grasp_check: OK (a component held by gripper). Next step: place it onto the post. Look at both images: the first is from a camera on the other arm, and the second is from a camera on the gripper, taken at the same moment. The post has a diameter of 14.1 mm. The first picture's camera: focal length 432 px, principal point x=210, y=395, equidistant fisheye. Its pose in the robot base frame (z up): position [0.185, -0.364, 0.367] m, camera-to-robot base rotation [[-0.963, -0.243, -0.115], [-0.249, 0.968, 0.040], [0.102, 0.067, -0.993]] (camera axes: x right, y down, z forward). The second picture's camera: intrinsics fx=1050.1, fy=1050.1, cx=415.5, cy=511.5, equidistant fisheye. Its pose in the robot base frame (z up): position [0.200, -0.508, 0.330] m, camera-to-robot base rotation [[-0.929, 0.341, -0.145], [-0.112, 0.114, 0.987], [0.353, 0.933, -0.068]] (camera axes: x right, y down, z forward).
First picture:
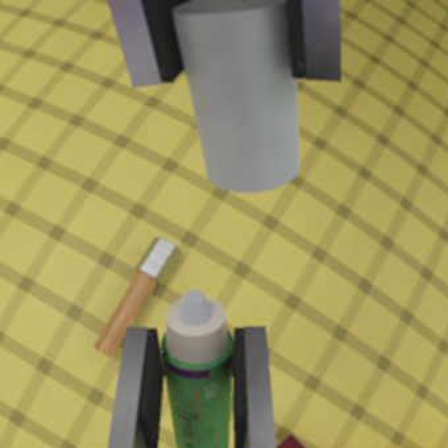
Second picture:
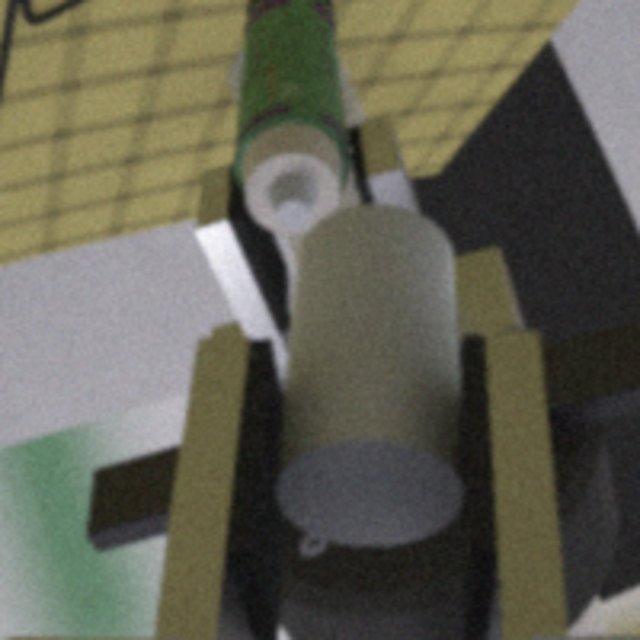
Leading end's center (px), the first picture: x=252, y=167
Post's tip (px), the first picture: x=194, y=296
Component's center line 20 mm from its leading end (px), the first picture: x=240, y=64
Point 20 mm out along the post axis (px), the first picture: x=190, y=210
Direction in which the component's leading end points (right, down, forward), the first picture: [0.15, 0.47, 0.87]
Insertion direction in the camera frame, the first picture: [0.01, 0.59, 0.81]
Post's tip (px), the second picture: x=293, y=214
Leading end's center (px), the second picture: x=375, y=261
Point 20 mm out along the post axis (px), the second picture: x=295, y=300
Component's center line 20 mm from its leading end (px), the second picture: x=371, y=405
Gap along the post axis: 26 mm
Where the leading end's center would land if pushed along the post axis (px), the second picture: x=360, y=152
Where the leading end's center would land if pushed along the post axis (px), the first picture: x=247, y=278

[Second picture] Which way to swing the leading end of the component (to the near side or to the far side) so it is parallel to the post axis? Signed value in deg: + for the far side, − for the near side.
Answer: 9.6

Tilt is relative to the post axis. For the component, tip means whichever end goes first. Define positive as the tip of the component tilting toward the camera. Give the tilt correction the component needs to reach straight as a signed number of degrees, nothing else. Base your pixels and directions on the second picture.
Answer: -9.6

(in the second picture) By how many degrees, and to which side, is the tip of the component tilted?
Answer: 5.7° to the right

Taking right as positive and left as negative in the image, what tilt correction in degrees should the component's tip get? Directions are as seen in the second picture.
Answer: -5.7°

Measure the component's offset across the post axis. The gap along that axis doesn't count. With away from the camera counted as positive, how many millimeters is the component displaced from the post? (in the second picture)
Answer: -8 mm

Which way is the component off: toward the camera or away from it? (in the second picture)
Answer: Toward the camera, 8 mm.

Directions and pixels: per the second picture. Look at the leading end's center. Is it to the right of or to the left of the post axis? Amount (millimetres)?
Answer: Right, 9 mm

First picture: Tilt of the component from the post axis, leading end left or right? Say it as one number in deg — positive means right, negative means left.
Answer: 7.7

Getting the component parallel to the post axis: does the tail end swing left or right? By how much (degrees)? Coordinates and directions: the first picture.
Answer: Right, 7.7°
